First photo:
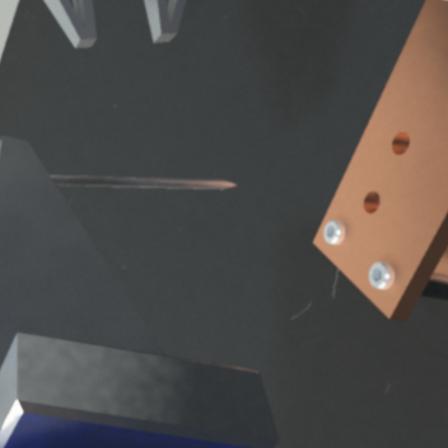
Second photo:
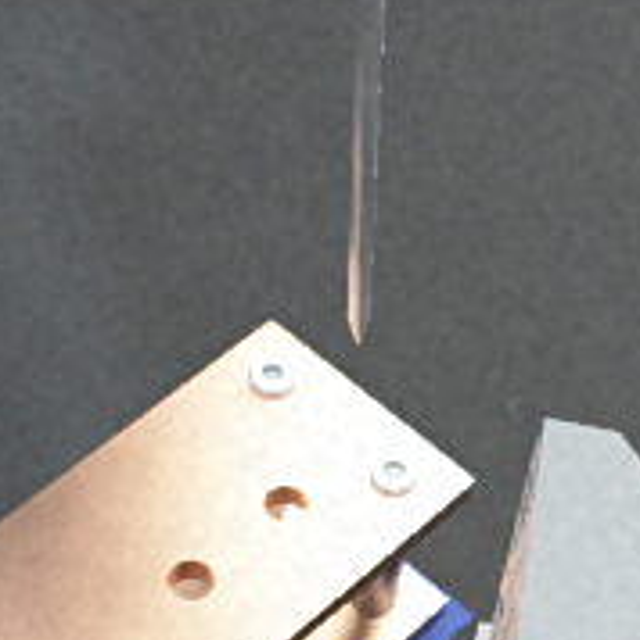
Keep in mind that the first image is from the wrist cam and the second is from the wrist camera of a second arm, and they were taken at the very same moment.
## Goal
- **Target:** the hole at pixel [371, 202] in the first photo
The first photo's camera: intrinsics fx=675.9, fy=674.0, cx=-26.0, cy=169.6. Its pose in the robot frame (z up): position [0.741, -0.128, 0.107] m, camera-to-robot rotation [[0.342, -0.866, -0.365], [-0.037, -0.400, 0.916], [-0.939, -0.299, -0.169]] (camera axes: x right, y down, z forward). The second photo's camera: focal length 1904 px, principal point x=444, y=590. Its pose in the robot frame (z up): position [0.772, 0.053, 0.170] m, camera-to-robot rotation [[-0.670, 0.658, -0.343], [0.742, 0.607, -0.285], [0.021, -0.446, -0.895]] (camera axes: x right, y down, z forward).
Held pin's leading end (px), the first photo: x=236, y=184
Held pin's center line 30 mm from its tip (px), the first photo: x=91, y=181
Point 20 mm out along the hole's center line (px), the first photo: x=274, y=184
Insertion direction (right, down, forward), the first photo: [0.98, 0.17, 0.12]
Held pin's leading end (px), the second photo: x=358, y=342
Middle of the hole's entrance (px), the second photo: x=286, y=503
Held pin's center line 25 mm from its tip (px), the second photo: x=367, y=84
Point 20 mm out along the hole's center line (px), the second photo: x=296, y=371
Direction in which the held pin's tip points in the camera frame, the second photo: [-0.06, 0.67, 0.74]
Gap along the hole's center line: 25.0 mm
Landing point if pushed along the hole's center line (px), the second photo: x=337, y=510
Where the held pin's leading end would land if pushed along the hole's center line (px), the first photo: x=353, y=206
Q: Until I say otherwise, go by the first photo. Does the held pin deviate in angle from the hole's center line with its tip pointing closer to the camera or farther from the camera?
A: Farther
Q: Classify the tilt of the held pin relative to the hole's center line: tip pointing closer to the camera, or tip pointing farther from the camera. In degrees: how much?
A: Farther, 6°
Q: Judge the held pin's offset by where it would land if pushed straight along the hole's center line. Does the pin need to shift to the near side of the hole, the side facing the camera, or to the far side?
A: near
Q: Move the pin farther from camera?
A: No
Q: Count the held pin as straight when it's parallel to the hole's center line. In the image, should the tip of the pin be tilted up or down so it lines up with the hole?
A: down
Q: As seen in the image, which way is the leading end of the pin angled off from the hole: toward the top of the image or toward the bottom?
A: top
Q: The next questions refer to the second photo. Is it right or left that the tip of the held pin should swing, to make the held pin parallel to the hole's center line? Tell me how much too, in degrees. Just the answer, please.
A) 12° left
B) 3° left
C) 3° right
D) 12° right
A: B
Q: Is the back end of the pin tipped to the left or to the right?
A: left
